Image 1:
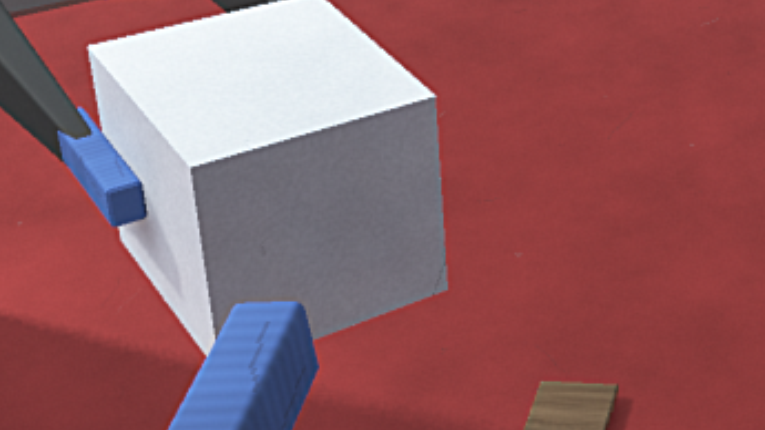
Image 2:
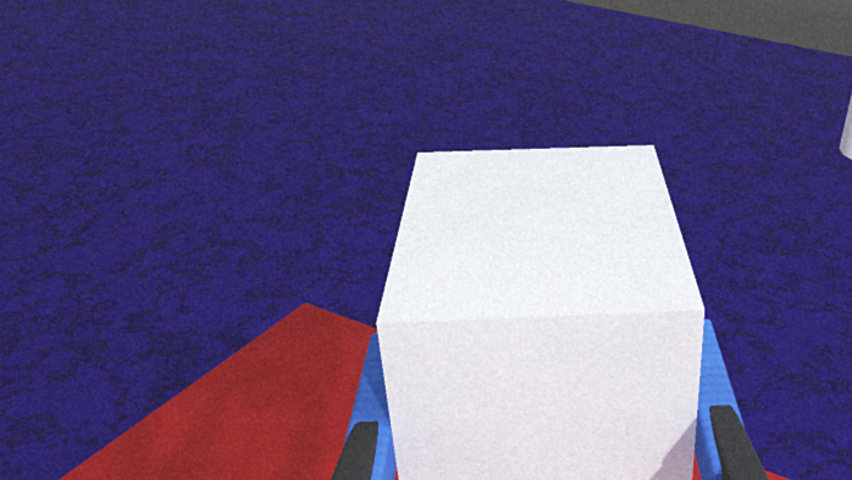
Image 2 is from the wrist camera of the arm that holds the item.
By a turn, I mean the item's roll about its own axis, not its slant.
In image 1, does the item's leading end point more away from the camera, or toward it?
Toward
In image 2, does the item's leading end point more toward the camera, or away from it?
Away
